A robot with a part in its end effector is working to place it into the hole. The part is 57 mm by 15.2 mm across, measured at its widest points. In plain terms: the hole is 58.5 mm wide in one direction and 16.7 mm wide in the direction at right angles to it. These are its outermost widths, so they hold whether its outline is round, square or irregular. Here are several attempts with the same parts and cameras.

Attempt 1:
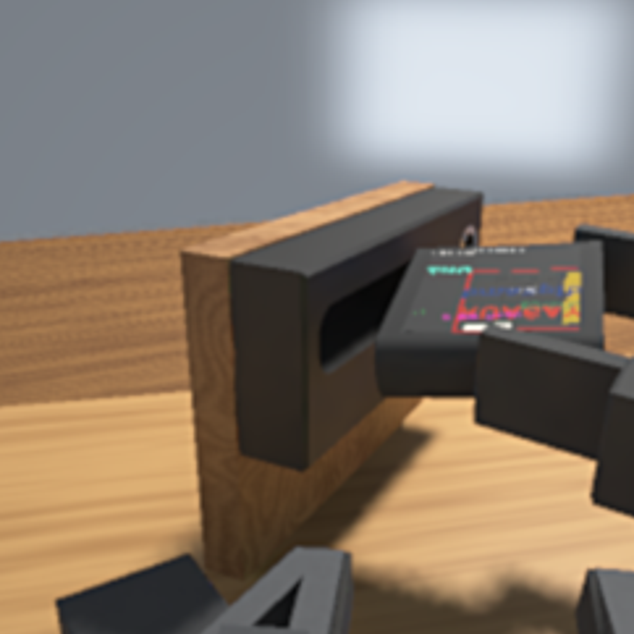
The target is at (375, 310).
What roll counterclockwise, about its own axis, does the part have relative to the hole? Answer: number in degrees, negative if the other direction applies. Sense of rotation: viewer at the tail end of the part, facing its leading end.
+12

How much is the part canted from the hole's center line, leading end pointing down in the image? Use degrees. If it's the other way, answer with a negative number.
+10

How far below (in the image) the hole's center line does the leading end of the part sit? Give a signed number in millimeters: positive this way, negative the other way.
0

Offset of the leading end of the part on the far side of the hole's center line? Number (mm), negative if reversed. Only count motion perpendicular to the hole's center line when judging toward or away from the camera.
-1

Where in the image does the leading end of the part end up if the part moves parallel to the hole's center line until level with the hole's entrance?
(374, 311)

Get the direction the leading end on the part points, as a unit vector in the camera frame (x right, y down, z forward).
[-0.96, 0.00, 0.28]

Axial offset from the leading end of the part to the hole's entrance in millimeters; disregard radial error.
8 mm

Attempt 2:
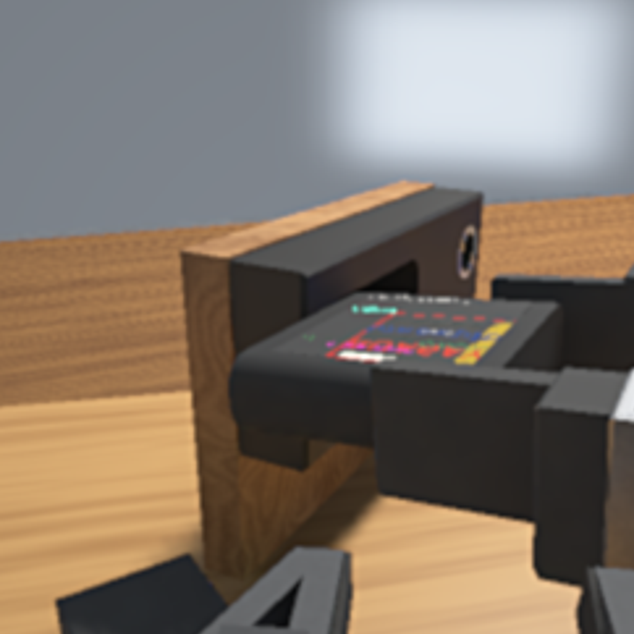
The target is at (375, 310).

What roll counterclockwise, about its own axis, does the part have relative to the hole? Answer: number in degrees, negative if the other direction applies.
-1

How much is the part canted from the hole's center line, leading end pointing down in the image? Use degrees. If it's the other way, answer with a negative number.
+5

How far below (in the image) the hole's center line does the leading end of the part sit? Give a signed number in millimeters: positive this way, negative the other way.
+12

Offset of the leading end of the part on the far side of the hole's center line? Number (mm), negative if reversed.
-33

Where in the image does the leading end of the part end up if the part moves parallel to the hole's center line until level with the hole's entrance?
(305, 352)

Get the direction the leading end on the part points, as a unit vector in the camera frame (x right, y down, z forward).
[-0.90, -0.09, 0.42]

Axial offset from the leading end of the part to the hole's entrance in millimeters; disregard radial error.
1 mm

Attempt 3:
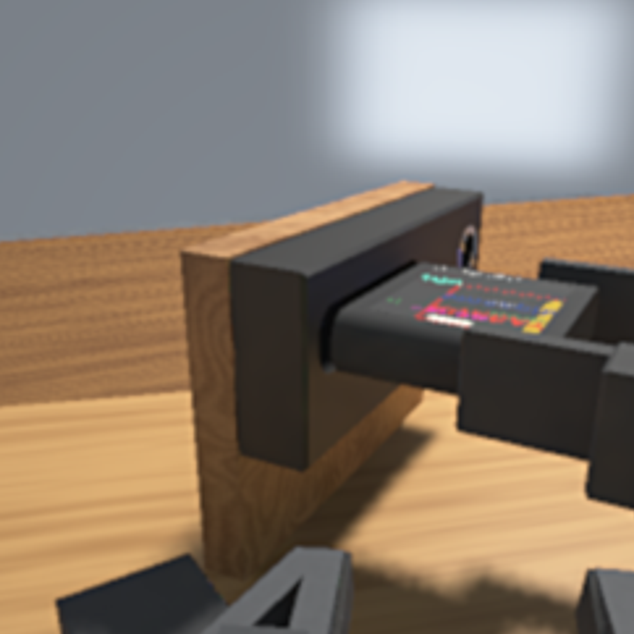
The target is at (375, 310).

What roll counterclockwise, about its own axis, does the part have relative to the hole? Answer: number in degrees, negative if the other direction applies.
0

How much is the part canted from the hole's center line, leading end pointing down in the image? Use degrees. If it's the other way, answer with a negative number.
0

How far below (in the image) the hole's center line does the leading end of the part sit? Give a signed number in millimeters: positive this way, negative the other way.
0

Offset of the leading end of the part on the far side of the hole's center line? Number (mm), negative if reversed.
0

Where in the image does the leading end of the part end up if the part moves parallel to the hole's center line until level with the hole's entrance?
(375, 310)

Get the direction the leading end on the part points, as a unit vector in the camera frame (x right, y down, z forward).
[-0.90, -0.19, 0.38]

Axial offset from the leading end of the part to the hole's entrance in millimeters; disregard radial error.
3 mm

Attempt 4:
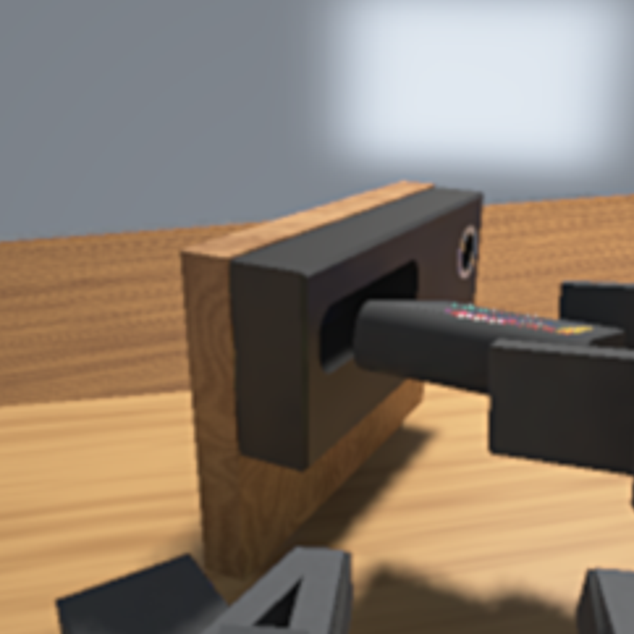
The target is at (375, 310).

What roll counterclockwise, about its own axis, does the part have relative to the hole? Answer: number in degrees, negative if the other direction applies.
-15

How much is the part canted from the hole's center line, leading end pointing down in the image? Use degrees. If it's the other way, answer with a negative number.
0

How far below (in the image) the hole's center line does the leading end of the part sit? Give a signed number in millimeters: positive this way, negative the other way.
+4

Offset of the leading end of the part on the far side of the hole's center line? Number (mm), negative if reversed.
-2

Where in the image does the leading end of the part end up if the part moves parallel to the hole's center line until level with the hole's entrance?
(370, 325)

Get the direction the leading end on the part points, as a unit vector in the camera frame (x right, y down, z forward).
[-0.89, -0.19, 0.42]

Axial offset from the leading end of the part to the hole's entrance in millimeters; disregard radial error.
10 mm

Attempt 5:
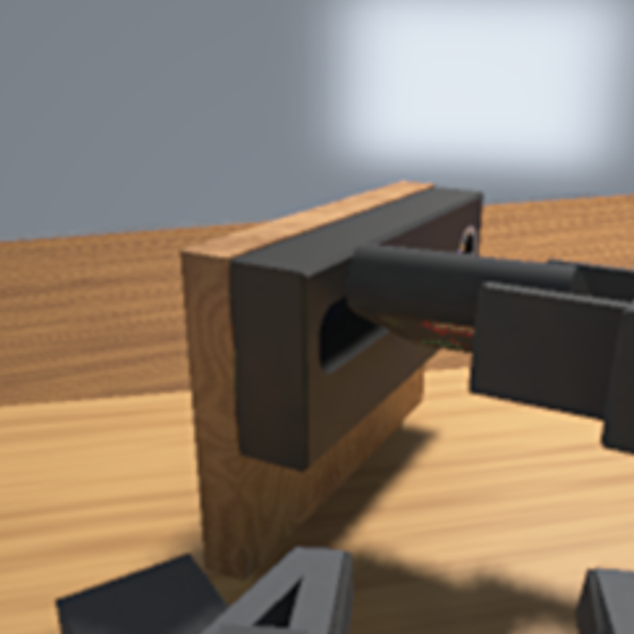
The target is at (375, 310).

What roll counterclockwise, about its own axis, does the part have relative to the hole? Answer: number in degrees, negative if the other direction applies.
-29

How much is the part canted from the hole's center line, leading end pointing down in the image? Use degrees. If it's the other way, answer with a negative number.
+2

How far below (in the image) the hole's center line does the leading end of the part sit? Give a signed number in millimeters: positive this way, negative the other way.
-3

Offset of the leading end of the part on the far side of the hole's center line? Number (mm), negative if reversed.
+2

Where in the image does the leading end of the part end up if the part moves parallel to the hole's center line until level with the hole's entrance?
(379, 298)

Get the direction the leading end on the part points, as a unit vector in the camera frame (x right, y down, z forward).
[-0.91, -0.16, 0.39]

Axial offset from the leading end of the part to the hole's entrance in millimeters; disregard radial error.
4 mm

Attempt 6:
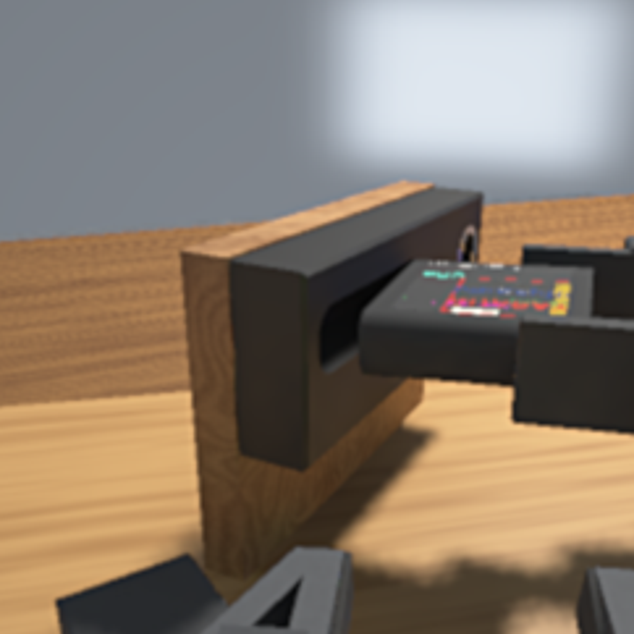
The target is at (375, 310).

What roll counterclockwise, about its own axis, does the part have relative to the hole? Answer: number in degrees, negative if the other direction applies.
0

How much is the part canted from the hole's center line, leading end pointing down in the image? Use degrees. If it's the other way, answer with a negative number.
+6

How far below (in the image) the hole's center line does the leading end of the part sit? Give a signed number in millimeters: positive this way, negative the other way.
0

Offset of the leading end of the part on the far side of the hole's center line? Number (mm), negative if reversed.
0

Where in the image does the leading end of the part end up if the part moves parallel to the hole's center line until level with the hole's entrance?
(375, 308)

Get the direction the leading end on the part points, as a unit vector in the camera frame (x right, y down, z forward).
[-0.96, -0.08, 0.26]

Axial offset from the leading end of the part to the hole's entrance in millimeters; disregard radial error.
5 mm

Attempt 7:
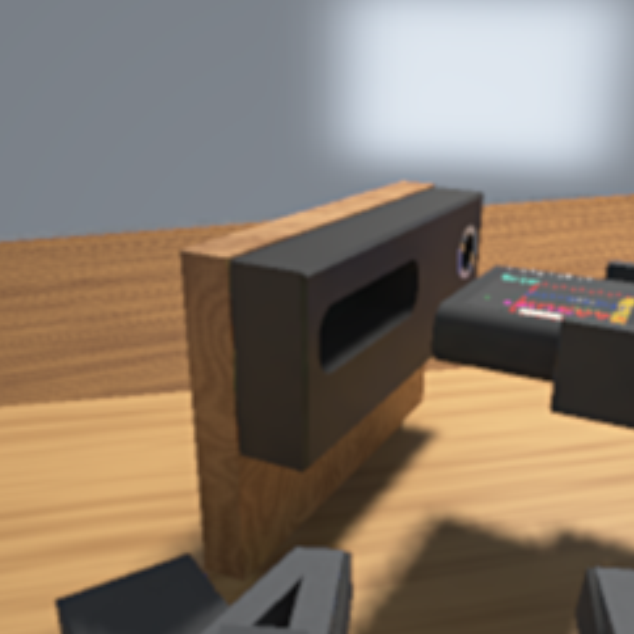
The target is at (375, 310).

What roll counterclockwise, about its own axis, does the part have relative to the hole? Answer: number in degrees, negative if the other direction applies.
-1

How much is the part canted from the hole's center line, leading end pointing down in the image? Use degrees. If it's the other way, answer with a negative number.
0

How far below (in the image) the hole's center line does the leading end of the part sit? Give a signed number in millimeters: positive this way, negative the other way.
-5

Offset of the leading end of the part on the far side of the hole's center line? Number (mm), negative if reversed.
+25

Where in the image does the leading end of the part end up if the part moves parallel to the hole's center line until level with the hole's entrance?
(413, 299)

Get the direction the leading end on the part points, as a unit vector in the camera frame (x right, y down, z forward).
[-0.90, -0.19, 0.38]

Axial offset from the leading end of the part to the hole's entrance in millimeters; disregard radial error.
17 mm

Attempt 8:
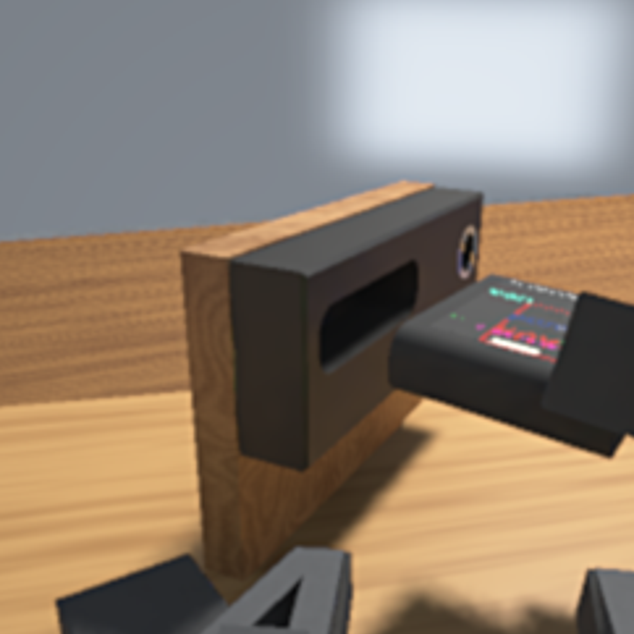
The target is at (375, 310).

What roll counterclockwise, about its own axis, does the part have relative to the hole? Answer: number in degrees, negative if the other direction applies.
+1

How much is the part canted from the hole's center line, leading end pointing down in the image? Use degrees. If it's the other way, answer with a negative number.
-5

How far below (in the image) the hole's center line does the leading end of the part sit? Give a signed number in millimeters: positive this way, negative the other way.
+1

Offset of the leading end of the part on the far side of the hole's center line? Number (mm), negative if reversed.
-3

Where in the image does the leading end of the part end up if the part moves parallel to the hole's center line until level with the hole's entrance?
(370, 312)

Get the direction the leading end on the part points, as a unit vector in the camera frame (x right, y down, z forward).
[-0.85, -0.27, 0.45]

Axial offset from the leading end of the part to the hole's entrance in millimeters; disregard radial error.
20 mm
